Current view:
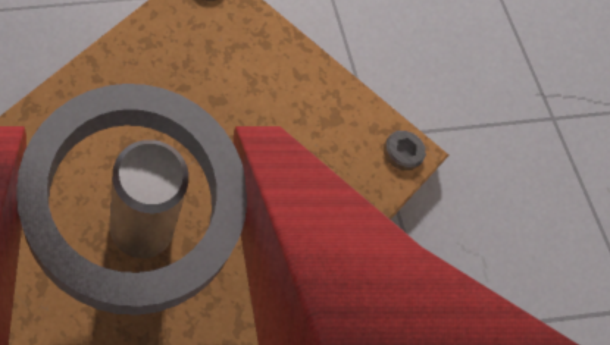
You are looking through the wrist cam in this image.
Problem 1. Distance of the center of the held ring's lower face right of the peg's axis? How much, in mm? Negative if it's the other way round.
-2.1
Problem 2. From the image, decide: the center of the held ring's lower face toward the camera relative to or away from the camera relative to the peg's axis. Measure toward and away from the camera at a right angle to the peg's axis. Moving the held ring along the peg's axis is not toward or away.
Toward
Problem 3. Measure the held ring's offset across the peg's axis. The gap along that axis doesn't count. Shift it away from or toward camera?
Away
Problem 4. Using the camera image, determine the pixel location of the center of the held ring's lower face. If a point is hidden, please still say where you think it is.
x=130, y=200
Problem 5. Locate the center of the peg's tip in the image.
x=151, y=173
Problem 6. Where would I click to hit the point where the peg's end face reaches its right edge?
x=182, y=178
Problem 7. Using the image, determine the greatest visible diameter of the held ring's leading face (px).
220 px
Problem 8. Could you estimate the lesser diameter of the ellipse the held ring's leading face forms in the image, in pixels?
212 px
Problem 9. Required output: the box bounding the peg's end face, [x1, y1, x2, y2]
[119, 143, 182, 204]
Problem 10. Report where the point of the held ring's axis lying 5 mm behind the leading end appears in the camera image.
x=132, y=186
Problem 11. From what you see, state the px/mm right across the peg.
7.8
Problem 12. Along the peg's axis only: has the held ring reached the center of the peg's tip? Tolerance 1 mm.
Yes
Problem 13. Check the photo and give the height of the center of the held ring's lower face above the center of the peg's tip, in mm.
0.2 mm
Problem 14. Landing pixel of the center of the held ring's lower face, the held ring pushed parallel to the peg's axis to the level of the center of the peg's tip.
x=130, y=200
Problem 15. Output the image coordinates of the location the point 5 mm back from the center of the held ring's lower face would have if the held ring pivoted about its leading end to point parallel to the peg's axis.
x=132, y=187
